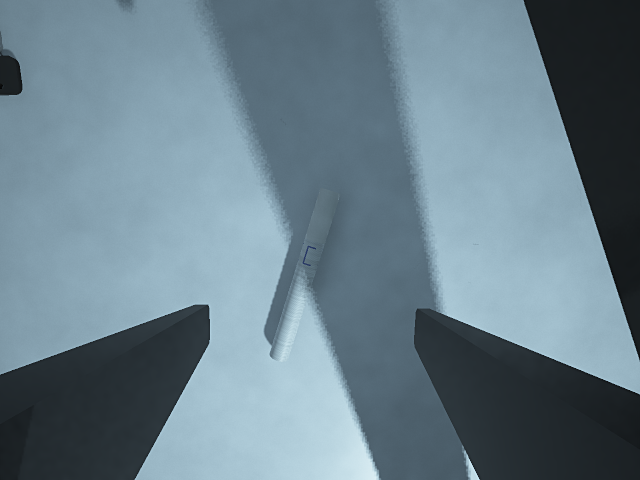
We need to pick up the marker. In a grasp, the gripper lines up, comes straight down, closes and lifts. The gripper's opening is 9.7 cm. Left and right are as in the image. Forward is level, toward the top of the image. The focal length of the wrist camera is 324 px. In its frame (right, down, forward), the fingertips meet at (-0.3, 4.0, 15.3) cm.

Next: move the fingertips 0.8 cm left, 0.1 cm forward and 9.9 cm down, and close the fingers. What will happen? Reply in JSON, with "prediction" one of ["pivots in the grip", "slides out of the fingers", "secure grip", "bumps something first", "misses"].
{"prediction": "slides out of the fingers"}

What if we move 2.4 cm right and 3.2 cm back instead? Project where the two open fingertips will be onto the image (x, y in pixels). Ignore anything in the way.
(263, 386) and (461, 389)

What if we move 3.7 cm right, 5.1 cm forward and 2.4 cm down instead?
(291, 211) and (474, 216)

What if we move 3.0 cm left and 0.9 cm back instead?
(147, 341) and (352, 344)

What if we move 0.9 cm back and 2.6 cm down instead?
(225, 320) and (399, 323)
